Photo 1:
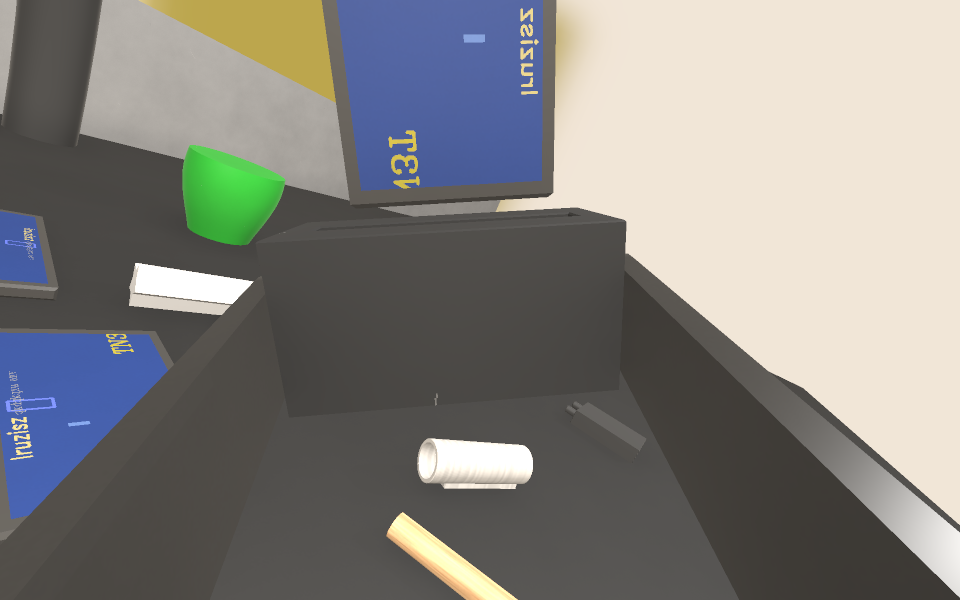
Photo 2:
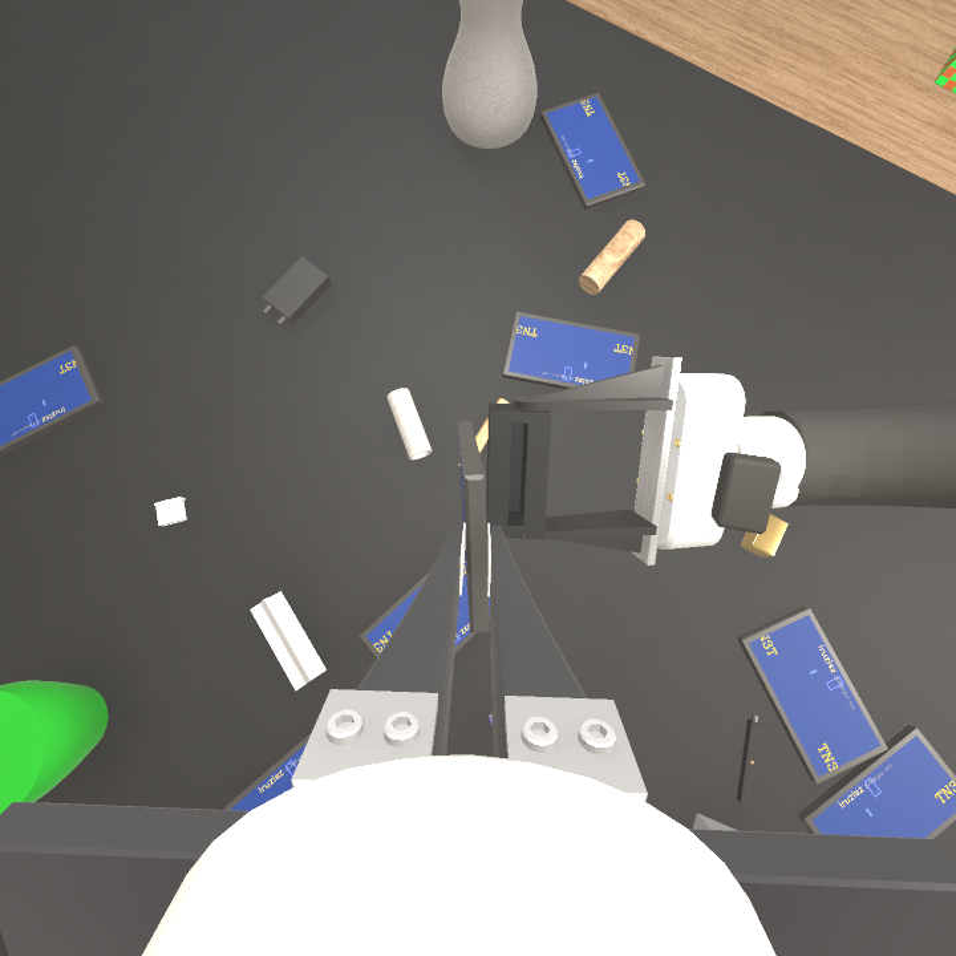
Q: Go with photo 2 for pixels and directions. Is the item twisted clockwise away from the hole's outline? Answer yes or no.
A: No
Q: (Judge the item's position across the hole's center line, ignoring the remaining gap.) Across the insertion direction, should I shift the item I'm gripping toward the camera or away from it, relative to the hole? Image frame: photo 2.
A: I should shift it away from the camera.
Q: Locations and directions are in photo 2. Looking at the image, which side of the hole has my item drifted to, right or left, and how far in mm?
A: Left, 28.4 mm
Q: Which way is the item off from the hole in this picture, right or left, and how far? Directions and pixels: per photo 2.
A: Left, 28.4 mm
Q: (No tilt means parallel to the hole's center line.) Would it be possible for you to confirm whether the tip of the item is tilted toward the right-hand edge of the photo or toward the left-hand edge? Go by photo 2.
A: It is tilted toward the left-hand edge.
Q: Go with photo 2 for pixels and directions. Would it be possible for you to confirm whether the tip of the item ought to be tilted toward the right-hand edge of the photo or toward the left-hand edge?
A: It ought to be tilted toward the right-hand edge.
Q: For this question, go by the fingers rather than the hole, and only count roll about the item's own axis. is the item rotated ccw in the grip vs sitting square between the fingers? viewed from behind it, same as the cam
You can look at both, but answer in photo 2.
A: yes
